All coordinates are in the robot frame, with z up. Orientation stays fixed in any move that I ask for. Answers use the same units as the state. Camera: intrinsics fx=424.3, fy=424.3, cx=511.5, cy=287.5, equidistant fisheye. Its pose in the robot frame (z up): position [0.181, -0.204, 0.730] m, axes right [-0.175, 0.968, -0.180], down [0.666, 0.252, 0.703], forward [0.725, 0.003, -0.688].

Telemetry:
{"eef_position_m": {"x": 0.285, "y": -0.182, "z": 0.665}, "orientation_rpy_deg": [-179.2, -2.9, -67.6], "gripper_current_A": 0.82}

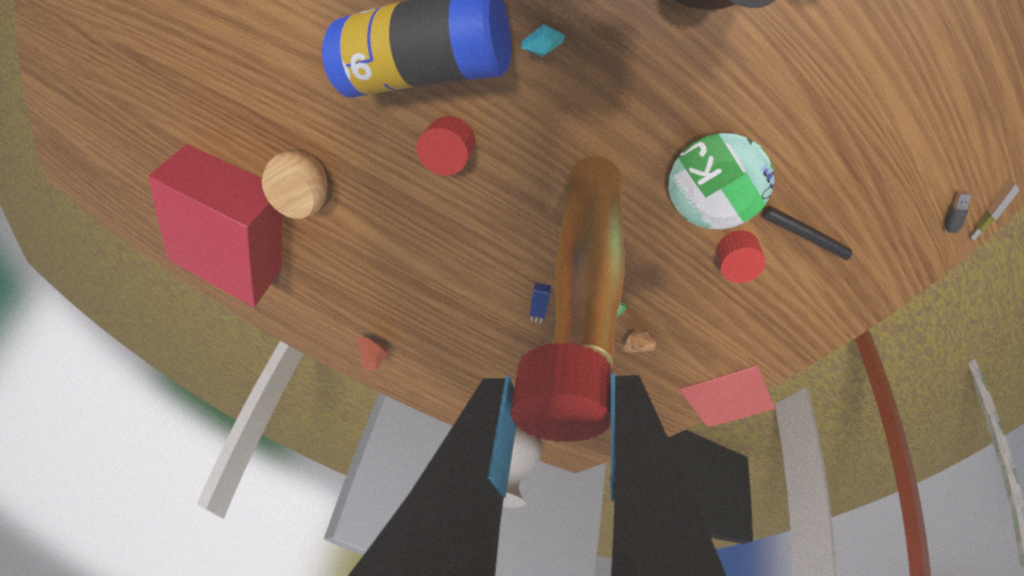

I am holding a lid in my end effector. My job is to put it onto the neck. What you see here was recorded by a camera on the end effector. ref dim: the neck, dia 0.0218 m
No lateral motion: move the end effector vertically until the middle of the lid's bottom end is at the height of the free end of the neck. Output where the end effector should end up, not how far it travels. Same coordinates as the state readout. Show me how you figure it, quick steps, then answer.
Now at {"x": 0.285, "y": -0.182, "z": 0.665}
Move by {"x": 0.000, "y": 0.000, "z": -0.013}
x: 0.285 + 0.000 = 0.285
y: -0.182 + 0.000 = -0.182
z: 0.665 - 0.013 = 0.652
Answer: {"x": 0.285, "y": -0.182, "z": 0.652}
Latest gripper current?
0.82 A
